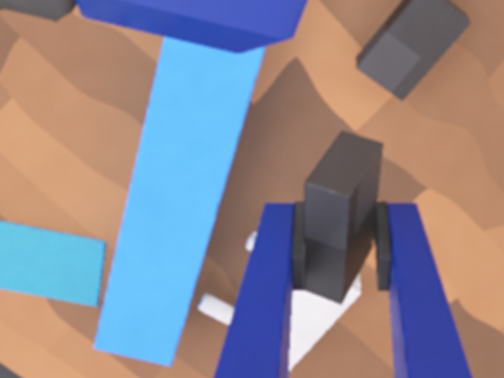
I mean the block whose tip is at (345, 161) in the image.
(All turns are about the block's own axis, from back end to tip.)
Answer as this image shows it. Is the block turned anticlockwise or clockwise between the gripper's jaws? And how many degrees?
Clockwise, 24°
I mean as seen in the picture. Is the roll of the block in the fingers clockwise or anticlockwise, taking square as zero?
Clockwise
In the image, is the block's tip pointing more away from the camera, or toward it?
Toward
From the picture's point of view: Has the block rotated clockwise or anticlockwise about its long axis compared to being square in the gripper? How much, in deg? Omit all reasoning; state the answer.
Clockwise, 24°
